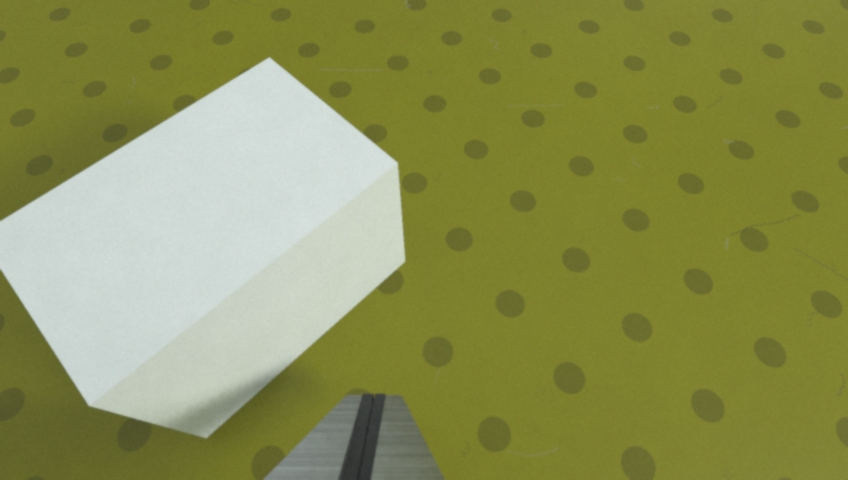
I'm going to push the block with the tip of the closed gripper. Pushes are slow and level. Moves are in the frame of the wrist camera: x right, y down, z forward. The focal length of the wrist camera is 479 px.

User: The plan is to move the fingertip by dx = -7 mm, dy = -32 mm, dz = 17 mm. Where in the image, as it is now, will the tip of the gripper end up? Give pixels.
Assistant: [354, 245]

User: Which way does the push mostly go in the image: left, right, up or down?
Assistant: up

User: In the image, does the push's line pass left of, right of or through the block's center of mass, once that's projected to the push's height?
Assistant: Right of it

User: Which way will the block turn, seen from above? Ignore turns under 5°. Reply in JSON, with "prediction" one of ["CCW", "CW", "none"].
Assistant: {"prediction": "CCW"}

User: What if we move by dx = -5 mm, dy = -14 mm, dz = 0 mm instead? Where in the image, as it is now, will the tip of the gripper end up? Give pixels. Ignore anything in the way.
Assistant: [352, 335]

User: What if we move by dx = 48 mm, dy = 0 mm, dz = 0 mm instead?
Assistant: [610, 404]

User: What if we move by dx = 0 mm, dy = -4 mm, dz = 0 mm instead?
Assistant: [374, 385]
